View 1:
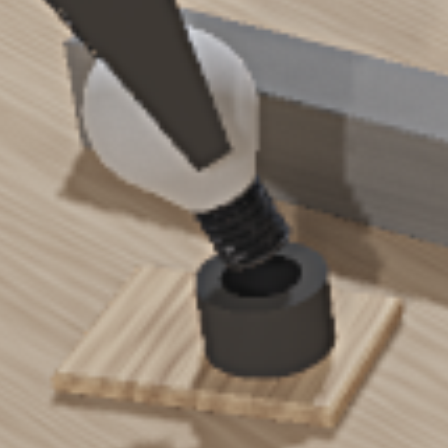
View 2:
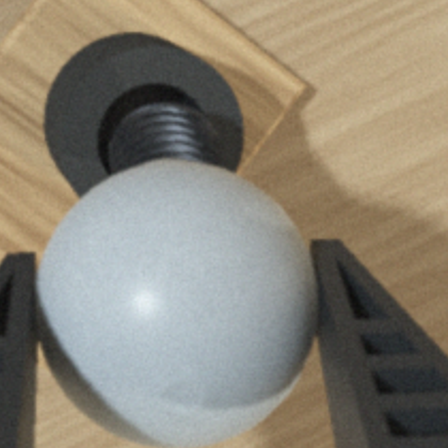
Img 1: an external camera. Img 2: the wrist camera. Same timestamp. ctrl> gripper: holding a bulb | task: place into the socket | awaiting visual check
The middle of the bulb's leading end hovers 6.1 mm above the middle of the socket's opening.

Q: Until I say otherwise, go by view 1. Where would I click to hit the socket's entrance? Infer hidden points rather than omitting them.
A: (261, 275)
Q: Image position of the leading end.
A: (258, 248)
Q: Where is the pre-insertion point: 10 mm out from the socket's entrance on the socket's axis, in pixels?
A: (254, 230)
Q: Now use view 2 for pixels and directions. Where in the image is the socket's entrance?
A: (153, 139)
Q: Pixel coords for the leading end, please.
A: (164, 147)
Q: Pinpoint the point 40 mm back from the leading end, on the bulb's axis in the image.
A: (180, 355)
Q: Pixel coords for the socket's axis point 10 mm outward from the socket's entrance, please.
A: (171, 155)
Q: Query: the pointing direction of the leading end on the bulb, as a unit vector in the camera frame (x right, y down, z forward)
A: [-0.06, -0.47, 0.88]
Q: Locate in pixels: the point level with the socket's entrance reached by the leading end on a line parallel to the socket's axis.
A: (154, 138)
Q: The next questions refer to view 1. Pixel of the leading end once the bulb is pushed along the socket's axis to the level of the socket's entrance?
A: (262, 275)
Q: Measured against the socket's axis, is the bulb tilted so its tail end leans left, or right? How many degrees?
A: Left, 21°
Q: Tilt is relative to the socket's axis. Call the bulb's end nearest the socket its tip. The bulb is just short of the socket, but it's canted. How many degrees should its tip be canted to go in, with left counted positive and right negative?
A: +21°
